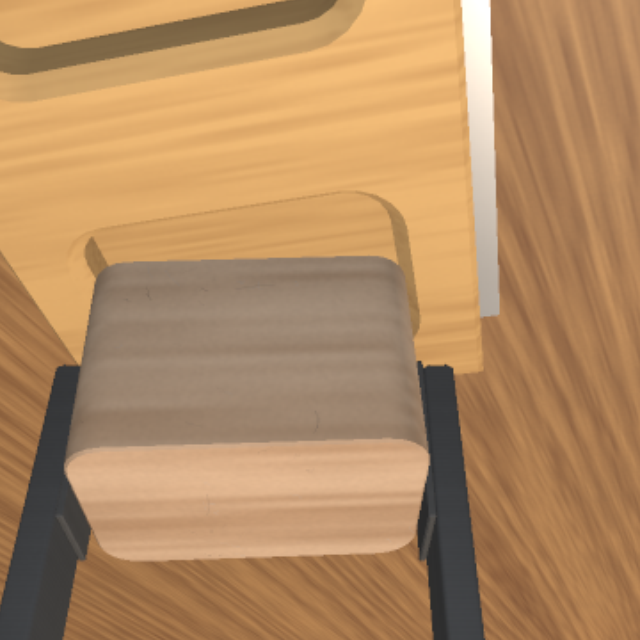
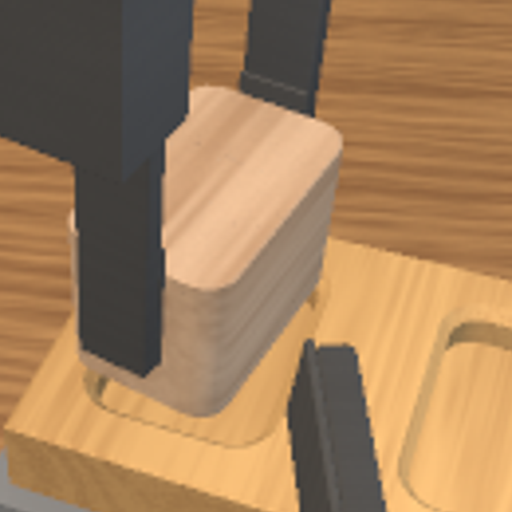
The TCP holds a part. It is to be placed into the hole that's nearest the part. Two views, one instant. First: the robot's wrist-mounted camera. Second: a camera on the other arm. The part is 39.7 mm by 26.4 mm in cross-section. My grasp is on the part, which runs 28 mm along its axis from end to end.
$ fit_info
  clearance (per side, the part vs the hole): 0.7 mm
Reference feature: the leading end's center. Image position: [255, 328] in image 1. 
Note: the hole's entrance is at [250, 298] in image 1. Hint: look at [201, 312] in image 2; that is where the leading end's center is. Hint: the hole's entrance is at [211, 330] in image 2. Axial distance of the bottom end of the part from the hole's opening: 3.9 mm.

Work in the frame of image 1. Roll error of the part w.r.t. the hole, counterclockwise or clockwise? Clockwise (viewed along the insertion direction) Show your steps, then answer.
Across its leading end, its midline runs from [109, 332] to [400, 323]
Matched to the hole, that would run from [117, 350] to [399, 305]
So it's rolled about 11° clockwise
Answer: Clockwise
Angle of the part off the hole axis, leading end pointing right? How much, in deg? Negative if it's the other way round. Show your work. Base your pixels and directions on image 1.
Leading end at [255, 328]
20 mm back along its center line: [253, 450]
If it were straight, that would be at [247, 451]
The difference has a component of 6.0 px right
At about 8.2 px/mm, that's 6.0 / 8.2 = 0.7 mm
Its tail end leans asin(0.7 / 20) = 2° that way, so its leading end points left
Answer: -2
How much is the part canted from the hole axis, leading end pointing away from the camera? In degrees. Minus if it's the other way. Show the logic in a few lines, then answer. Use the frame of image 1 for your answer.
If it were straight, the part would be seen about 49° from end-on
It's seen about 48° from end-on
Its tail end leans 49 - 48 = 1° towards the camera, so its leading end points away from the camera
Answer: 1
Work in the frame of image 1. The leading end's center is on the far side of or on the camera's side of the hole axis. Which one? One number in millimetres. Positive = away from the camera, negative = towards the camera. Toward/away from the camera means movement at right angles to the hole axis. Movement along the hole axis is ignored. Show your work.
Image 1: leading end at [255, 328], hole at [250, 298]
Image 2: leading end at [201, 312], hole at [211, 330]
Let g be the gap along the axis, d the offset away from image 1's camera, and s the offset to the right in image 1
s ≈ 0.9 mm
In image 1 it looks 4.0 mm out along the axis: 0.73 g + 0.68 d = 4.0
In image 2 it looks -1.9 mm across the axis (right is positive): -0.84 d - 0.54 s = -1.9
Solving: g = 3.9 mm, d = 1.7 mm
Answer: 1.7
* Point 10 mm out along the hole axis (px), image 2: [215, 286]
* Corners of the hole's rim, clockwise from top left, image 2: [174, 233], [327, 272], [255, 445], [85, 394]
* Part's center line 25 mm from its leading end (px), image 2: [208, 193]
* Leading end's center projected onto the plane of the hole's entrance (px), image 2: [199, 329]
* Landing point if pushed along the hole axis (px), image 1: [256, 306]
